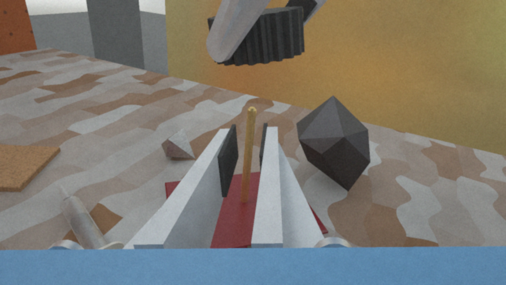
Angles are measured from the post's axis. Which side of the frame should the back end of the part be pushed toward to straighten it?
Right

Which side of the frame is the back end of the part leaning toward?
Left

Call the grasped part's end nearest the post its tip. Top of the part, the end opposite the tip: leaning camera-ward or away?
Away

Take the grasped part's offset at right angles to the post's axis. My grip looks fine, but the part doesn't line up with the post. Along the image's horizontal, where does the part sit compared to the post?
To the right of it.

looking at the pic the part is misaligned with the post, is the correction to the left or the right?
to the left
